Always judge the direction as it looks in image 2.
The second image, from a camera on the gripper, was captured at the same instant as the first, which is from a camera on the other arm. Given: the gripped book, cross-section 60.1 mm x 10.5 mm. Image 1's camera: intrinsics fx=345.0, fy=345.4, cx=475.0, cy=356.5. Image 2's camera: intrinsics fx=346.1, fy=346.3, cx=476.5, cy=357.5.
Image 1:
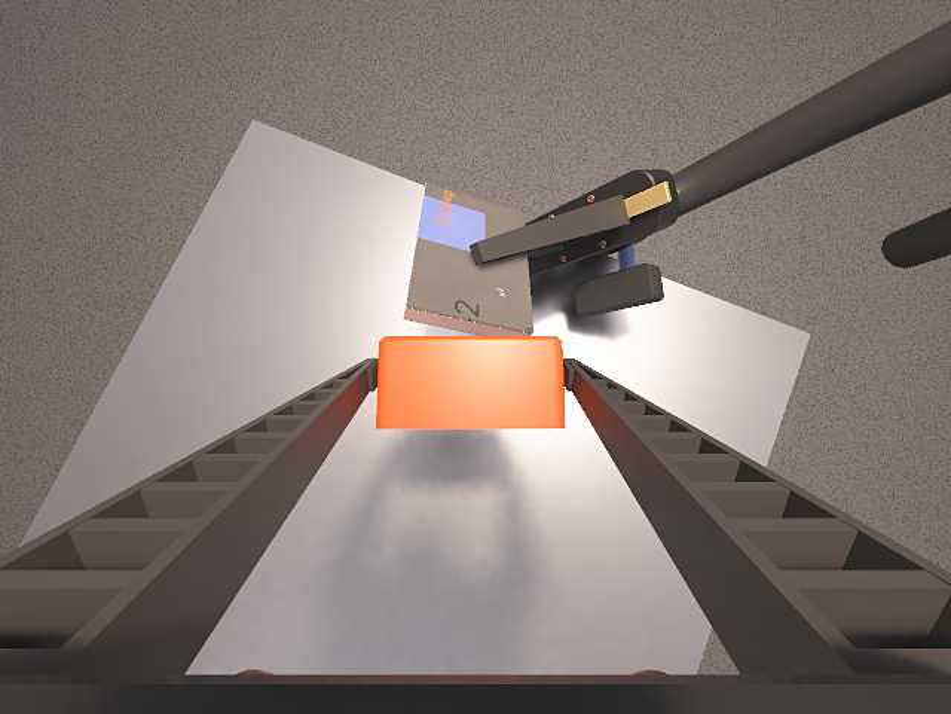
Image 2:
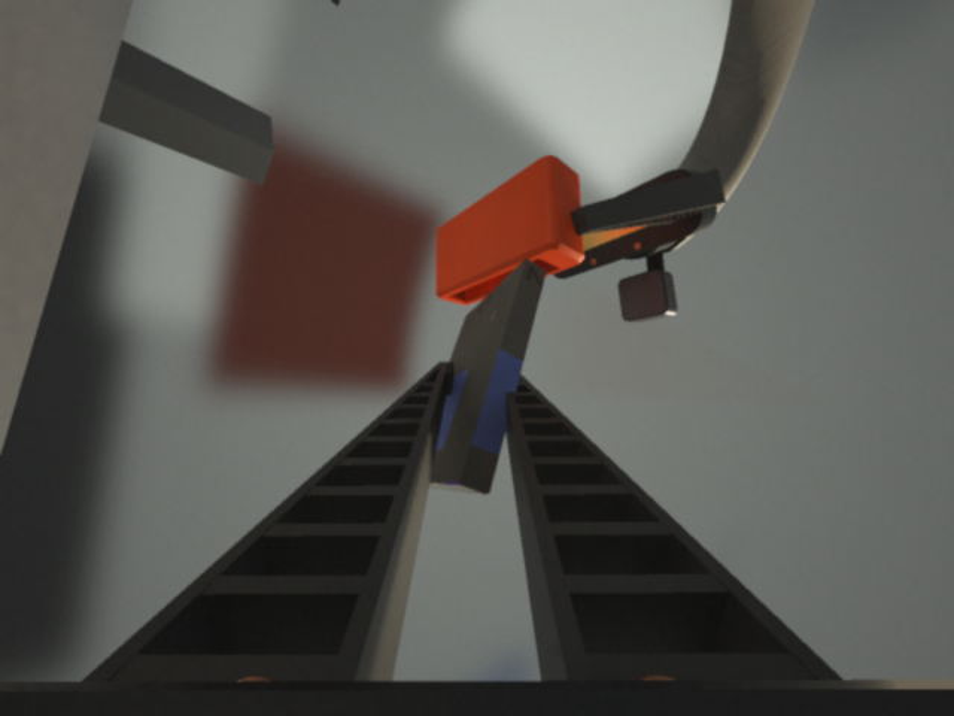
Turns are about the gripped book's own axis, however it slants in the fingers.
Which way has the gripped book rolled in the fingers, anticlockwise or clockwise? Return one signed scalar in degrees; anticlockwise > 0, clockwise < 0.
-27
